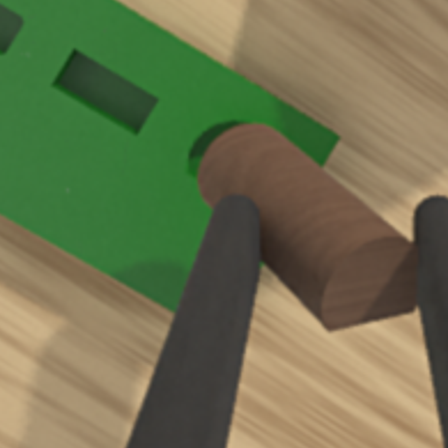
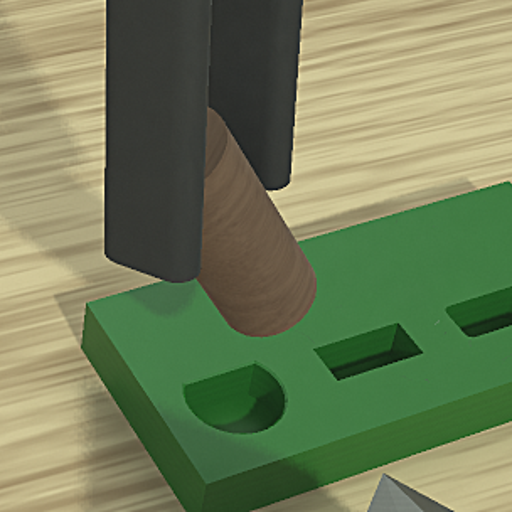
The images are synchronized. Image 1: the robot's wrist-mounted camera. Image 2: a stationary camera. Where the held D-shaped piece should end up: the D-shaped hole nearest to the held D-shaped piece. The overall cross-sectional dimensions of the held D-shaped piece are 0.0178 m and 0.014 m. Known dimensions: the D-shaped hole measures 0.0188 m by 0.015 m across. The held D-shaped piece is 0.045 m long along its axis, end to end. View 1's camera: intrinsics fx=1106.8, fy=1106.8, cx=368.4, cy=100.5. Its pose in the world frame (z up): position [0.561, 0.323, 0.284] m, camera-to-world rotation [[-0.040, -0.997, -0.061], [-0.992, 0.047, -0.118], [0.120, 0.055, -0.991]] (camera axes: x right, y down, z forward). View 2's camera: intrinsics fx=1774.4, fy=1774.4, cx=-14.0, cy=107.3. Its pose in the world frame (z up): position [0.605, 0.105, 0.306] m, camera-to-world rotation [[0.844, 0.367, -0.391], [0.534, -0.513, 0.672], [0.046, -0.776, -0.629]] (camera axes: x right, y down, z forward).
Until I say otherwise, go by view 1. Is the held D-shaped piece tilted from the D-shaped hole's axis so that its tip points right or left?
Left
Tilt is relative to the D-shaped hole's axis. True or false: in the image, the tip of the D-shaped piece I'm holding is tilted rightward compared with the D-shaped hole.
False
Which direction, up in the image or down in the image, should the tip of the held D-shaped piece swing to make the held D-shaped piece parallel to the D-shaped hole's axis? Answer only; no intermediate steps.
Down
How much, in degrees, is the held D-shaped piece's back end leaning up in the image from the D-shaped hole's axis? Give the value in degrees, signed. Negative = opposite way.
-17
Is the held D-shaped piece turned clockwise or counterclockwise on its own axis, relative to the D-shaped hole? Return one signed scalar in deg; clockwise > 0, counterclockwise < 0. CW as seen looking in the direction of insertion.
-32
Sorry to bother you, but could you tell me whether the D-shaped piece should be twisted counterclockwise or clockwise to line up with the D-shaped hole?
Clockwise
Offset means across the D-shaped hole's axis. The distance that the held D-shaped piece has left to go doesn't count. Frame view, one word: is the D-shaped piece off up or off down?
up
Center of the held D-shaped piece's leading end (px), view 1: x=244, y=170
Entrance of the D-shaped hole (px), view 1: x=233, y=168
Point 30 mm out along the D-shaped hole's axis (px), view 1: x=233, y=187
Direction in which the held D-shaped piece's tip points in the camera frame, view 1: [-0.51, -0.34, 0.79]
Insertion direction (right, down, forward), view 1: [-0.12, -0.06, 0.99]
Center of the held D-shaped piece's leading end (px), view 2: x=267, y=292
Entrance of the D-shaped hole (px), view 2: x=235, y=393
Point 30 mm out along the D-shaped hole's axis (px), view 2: x=257, y=278
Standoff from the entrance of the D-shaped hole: 30.0 mm
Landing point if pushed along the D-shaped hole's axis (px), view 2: x=244, y=407
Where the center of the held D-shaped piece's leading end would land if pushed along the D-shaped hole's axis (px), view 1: x=243, y=153
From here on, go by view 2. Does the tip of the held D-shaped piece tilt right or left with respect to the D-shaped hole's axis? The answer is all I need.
Right
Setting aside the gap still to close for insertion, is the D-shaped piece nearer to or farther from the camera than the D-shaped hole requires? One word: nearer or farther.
nearer
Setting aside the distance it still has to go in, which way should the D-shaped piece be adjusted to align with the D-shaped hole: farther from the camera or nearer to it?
Farther
